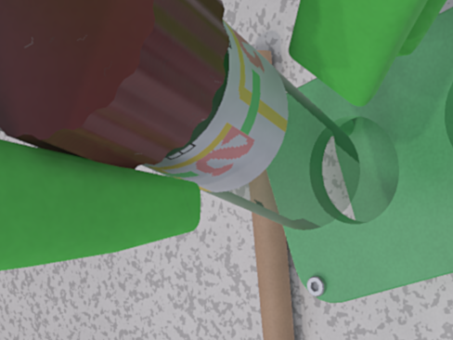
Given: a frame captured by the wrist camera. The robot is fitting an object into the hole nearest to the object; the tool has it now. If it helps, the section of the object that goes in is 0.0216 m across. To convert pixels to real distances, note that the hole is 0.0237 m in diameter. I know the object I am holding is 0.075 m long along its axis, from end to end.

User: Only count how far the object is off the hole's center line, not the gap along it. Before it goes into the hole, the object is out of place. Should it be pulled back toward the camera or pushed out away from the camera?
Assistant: Pushed out
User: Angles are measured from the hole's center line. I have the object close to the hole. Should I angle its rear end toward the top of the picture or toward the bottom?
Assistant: Bottom
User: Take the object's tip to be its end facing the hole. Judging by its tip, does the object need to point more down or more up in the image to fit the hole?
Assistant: up
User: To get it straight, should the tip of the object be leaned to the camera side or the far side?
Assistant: Lean it 15° to the camera side.
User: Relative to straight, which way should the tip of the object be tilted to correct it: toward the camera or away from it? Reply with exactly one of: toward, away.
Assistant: toward
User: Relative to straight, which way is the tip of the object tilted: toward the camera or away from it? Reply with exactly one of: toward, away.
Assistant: away
